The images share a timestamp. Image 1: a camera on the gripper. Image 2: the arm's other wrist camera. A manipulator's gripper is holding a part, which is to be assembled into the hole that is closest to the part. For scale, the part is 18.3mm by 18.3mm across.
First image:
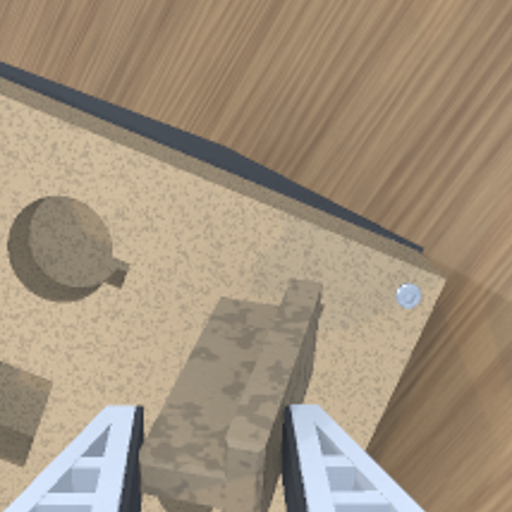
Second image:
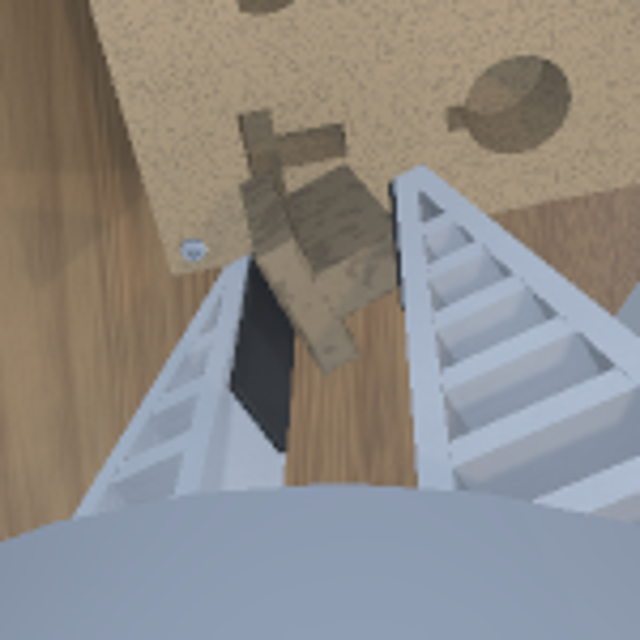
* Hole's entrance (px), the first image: [261, 331]
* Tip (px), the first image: [269, 318]
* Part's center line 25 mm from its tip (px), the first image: [239, 390]
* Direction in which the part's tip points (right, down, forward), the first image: [0.23, -0.57, 0.79]
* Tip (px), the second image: [308, 203]
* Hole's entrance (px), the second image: [296, 149]
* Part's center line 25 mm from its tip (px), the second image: [326, 237]
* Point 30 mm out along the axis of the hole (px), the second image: [313, 239]
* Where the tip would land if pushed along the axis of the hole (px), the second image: [302, 171]
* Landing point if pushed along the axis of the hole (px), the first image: [269, 307]
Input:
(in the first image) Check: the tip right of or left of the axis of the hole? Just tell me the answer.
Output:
Right
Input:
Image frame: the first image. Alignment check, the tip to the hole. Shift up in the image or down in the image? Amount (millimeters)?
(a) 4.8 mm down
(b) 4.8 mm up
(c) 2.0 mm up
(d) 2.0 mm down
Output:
a
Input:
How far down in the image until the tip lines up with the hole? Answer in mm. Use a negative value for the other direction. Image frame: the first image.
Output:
+4.8
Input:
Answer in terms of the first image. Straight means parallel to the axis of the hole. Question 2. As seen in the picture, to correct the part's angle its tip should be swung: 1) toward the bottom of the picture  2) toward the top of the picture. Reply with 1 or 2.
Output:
1
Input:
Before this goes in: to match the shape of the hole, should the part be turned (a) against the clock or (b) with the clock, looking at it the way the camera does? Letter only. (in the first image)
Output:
b
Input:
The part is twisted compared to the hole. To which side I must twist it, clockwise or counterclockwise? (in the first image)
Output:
Clockwise
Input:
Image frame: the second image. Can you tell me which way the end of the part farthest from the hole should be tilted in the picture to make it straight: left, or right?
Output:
Left
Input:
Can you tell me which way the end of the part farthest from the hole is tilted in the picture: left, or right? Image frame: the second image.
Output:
Right
